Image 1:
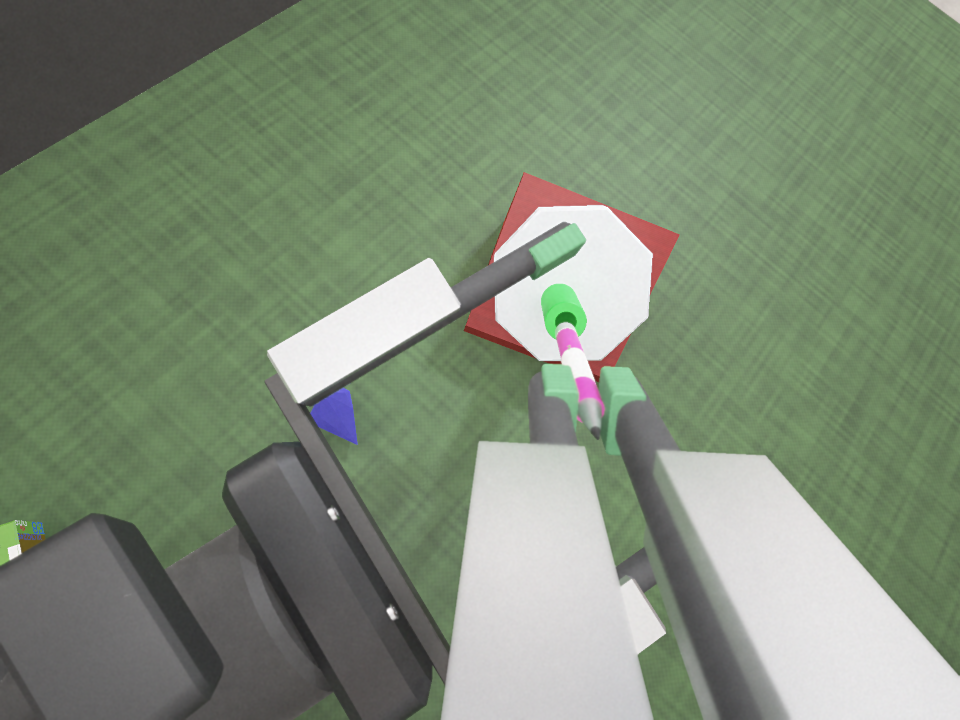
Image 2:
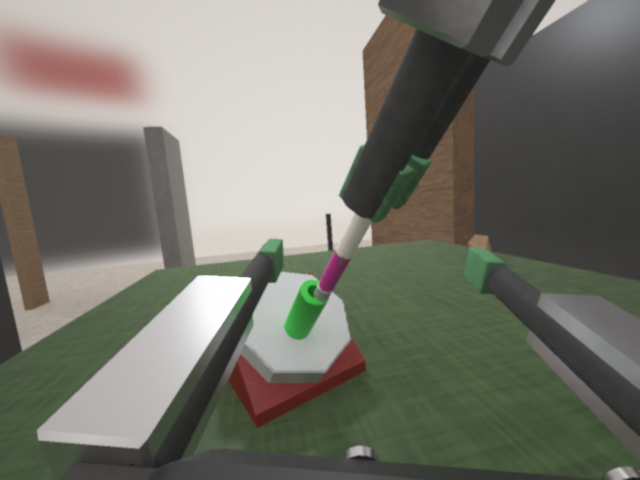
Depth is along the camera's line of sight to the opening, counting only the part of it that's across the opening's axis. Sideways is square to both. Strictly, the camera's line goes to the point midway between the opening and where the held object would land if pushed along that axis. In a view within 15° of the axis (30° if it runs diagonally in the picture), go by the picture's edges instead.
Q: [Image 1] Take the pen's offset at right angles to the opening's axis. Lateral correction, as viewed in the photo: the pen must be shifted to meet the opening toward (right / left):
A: Right
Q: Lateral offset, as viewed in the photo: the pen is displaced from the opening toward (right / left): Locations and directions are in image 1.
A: Left
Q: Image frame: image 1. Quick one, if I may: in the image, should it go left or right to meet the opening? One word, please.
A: right
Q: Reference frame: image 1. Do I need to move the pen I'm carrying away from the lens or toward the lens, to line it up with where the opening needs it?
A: I need to move it toward the lens.
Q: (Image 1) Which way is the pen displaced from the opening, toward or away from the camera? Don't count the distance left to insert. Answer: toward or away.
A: away
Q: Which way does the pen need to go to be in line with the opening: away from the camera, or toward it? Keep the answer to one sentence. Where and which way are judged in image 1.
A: It needs to go toward the camera.
